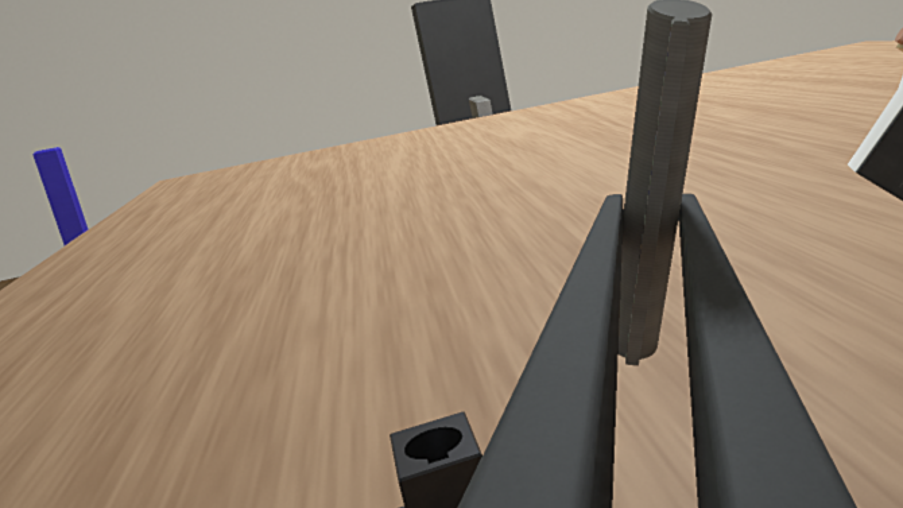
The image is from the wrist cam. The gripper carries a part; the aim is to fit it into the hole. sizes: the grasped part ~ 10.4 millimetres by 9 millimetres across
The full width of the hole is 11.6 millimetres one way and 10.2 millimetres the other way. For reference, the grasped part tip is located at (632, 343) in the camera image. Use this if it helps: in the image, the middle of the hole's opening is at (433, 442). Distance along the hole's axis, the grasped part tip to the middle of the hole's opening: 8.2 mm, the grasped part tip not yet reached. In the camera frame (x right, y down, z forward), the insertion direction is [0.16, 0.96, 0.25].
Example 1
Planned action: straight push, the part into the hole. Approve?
No. Tilt the part's back end 10 degrees left and 20 degrees away from the camera, pivoting on its tip. Roll it 24 degrees counterclockwise, as seen from its back end. Shift the part 38 mm left and 4 mm toward the camera. Then guide it straight in.
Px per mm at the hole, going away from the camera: 3.0
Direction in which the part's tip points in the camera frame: [-0.07, 0.84, 0.54]
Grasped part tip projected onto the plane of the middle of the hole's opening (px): (639, 384)
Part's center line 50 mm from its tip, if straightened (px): (588, 66)
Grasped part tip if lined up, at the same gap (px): (423, 400)
